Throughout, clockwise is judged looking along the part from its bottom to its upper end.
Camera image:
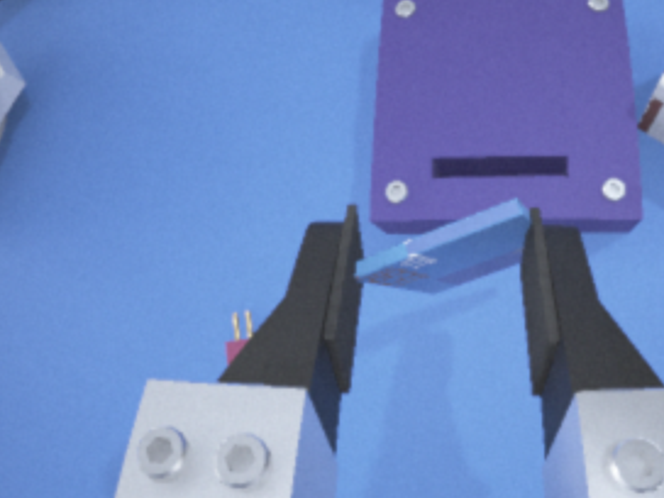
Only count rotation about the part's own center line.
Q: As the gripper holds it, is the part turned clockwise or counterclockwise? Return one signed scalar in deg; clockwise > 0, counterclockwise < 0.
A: 18

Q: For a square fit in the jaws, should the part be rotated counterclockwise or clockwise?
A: Counterclockwise

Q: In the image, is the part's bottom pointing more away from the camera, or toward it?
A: Away
